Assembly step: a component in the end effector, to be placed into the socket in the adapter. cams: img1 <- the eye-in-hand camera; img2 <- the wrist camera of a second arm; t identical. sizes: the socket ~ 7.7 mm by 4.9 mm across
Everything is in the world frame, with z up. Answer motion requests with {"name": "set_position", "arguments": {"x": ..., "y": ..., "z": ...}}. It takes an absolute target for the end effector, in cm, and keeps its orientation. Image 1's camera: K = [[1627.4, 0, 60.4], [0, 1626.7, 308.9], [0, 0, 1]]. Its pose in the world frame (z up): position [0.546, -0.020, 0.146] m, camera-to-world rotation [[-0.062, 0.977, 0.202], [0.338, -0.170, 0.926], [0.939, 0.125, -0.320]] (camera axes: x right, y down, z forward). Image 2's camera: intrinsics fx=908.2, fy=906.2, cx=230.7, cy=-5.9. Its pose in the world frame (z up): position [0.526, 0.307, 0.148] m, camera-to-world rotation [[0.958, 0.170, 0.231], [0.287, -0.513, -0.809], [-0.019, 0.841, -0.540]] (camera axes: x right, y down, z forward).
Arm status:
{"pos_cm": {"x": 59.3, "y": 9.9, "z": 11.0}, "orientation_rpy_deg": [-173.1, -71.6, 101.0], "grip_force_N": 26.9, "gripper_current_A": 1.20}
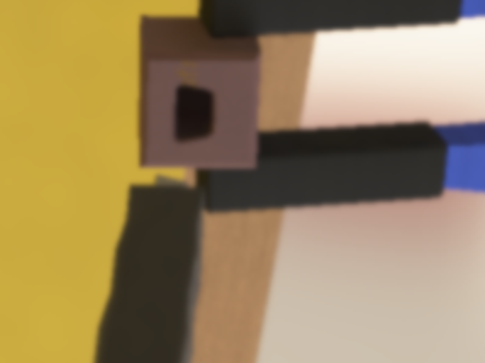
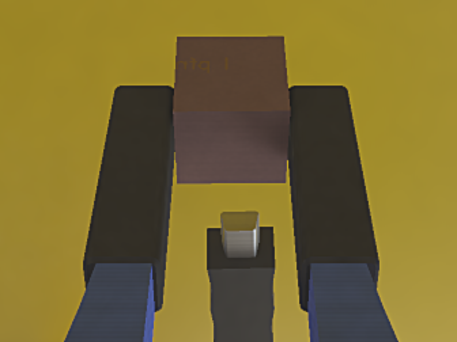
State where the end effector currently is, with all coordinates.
{"x": 59.3, "y": 9.9, "z": 11.0}
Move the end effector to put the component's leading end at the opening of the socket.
{"name": "set_position", "arguments": {"x": 58.5, "y": 12.1, "z": 10.6}}
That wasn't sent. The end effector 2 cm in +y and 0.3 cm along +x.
{"name": "set_position", "arguments": {"x": 59.6, "y": 11.9, "z": 11.0}}
